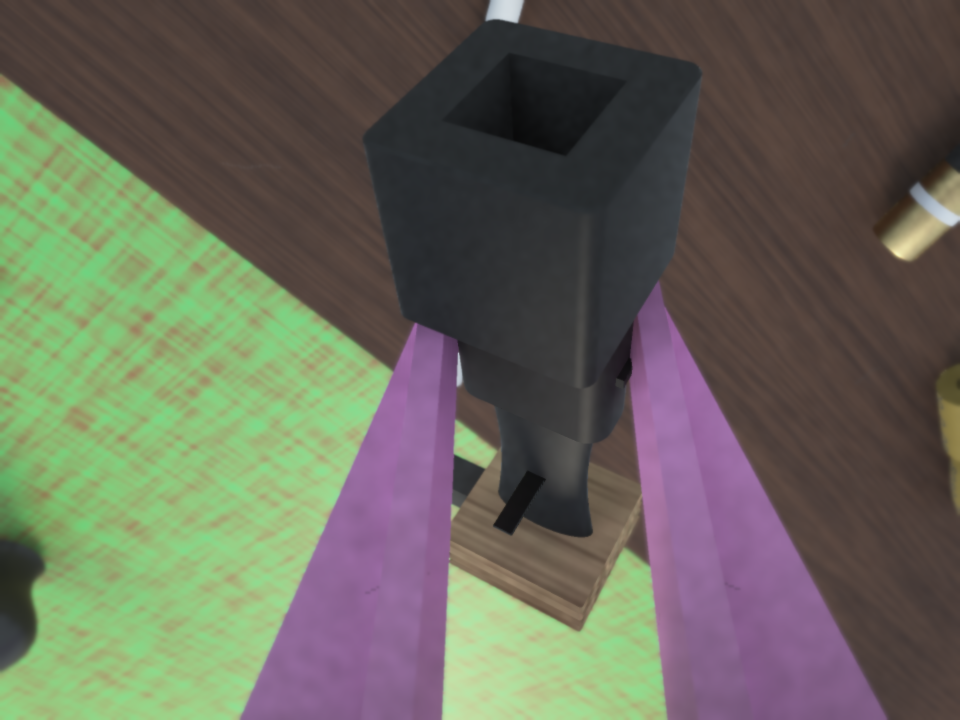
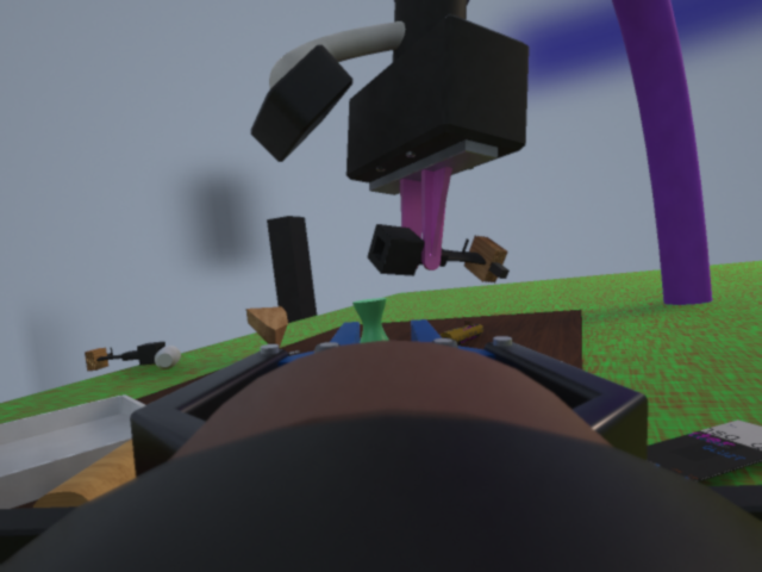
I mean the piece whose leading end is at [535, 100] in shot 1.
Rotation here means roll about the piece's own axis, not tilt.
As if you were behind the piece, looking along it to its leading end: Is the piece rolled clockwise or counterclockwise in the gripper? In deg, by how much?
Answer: counterclockwise, 29°
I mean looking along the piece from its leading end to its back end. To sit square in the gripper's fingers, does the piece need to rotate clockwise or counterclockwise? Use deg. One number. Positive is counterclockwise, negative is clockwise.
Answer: +29
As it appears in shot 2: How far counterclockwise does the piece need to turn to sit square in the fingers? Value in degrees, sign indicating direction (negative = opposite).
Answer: +29
